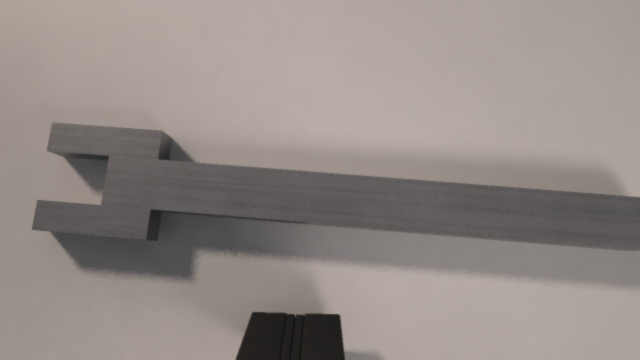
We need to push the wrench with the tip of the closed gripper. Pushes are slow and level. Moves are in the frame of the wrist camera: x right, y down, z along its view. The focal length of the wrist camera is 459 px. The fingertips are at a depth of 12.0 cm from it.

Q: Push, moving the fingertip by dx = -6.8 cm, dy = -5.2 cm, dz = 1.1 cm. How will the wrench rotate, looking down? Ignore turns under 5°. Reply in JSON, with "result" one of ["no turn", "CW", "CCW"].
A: {"result": "CW"}
